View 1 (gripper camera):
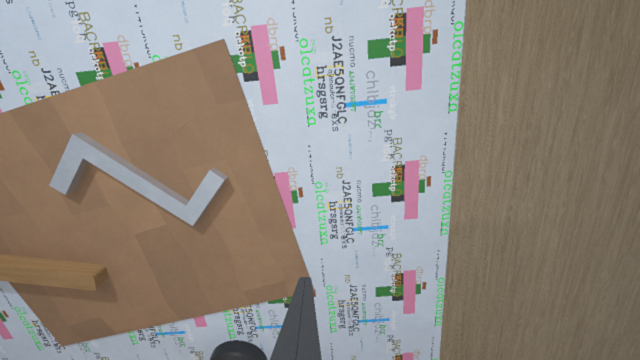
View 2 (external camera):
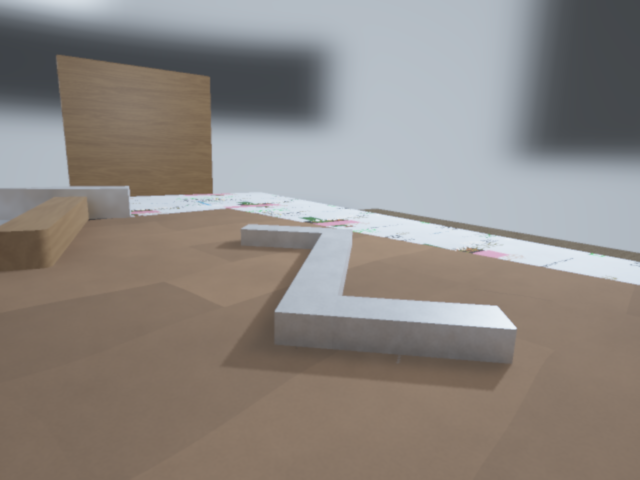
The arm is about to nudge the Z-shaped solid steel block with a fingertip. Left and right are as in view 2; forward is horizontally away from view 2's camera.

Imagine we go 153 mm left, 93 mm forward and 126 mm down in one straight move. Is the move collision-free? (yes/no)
yes
